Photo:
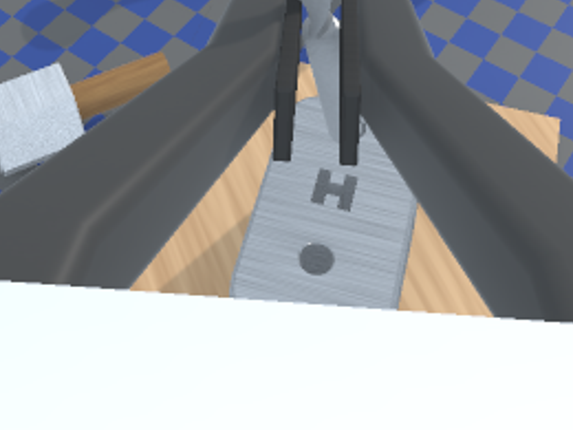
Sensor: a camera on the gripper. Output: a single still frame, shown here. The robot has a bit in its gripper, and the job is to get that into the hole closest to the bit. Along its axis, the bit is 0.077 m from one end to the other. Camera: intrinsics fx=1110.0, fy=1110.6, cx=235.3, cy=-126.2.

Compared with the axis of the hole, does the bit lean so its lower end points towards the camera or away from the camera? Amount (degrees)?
away, 10 degrees

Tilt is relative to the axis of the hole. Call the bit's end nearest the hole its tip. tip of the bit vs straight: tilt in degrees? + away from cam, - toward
+10°

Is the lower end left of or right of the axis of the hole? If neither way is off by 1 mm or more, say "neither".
right

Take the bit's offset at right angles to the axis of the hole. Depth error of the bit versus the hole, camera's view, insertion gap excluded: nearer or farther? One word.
nearer

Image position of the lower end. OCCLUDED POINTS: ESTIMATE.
(345, 130)

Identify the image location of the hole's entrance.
(316, 258)

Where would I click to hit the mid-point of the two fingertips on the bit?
(320, 20)

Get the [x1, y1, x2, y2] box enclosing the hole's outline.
[299, 242, 333, 274]

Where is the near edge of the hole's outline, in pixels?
(315, 274)

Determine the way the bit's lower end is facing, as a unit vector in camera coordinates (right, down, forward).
[0.18, 0.63, 0.76]

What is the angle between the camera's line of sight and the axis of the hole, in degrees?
30 degrees

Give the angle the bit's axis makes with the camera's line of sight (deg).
27 degrees

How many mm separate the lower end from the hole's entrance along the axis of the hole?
46.0 mm

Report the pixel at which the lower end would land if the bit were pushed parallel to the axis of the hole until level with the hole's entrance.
(335, 266)

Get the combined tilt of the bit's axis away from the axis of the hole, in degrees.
13 degrees
